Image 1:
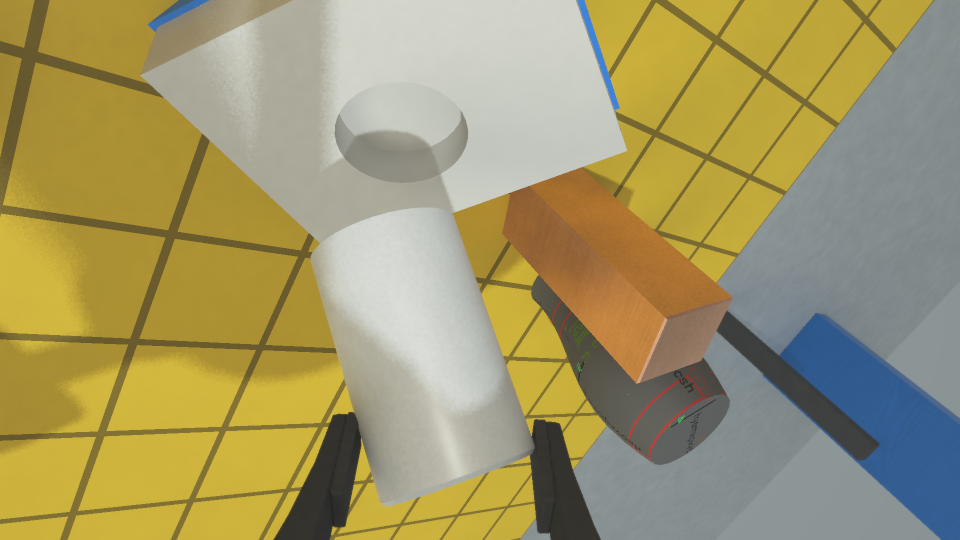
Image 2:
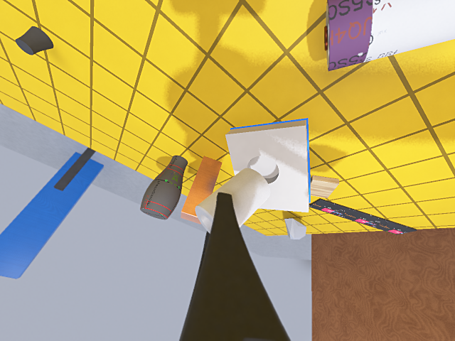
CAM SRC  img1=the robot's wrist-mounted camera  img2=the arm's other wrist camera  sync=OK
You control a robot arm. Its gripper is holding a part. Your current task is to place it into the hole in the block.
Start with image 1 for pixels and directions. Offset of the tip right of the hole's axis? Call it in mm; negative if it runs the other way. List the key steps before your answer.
Tip at (384,241), hole at (402,136)
Gap along the axis ≈ 32.7 mm
Pushed straight in, it lands at (384,140)
Its miss has a component of 17.4 px left
Scale that way ≈ 4.03 px/mm
Offset = 17.4 / 4.03 = 4.3 mm
=> -4.3

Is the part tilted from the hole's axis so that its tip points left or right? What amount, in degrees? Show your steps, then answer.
Tip at (384,241)
50 mm back along its center line: (456,465)
If it were straight, that would be at (383,463)
The difference has a component of 75.5 px right
At about 5.33 px/mm, that's 75.5 / 5.33 = 14.2 mm
Its back end leans asin(14.2 / 50) = 16° that way, so its tip points left
=> left, 16°

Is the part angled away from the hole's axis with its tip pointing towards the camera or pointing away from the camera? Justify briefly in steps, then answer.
If it were straight, the part would be seen about 51° from end-on
It's seen about 71° from end-on
Its back end leans 71 - 51 = 20° away from the camera, so its tip points towards the camera
=> towards

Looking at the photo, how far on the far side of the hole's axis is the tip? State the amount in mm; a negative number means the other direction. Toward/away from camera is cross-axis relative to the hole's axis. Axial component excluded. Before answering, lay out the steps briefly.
Image 1: tip at (384,241), hole at (402,136)
Image 2: tip at (254,184), hole at (262,170)
Let g be the gap along the axis, d the offset away from image 1's camera, and s the offset to the right in image 1
s ≈ -4.3 mm
In image 1 it looks 22.8 mm out along the axis: 0.67 g + 0.74 d + 0.01 s = 22.8
In image 2 it looks -1.4 mm across the axis (right is positive): -1.0 d = -1.4
Solving: g = 32.5 mm, d = 1.4 mm
=> 1.4
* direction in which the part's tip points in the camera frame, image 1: [-0.33, -0.91, 0.25]
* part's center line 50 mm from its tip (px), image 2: (211,222)
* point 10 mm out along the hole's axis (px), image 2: (260,175)
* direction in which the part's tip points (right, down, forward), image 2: [0.70, -0.52, 0.50]
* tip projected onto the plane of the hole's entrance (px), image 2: (262,166)
